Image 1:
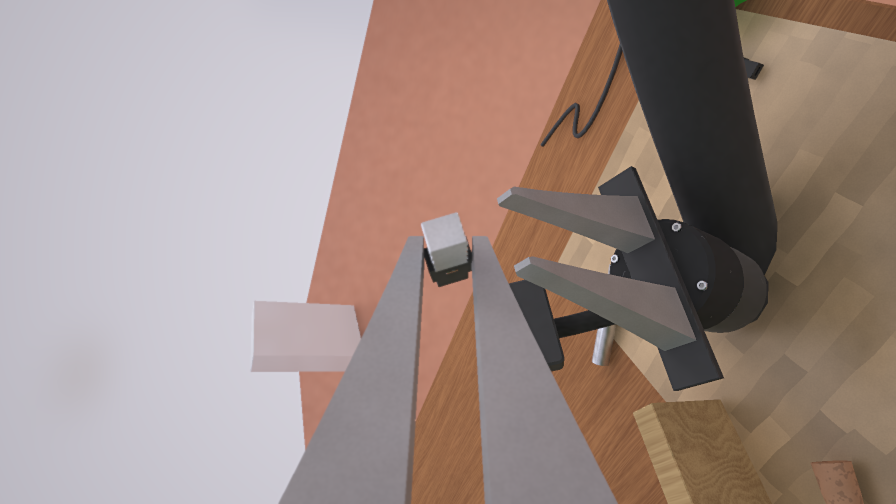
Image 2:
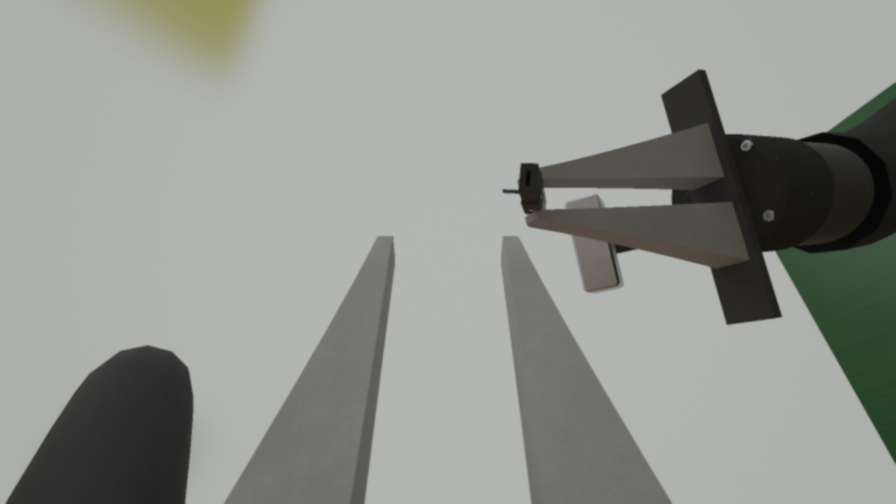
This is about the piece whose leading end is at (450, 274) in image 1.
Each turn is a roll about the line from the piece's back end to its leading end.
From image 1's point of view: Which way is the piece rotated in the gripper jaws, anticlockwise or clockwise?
anticlockwise

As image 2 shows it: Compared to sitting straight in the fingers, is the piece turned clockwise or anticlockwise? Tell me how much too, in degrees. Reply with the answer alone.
17° clockwise

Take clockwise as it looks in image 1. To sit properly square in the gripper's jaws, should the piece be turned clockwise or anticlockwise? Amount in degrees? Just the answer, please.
17° clockwise
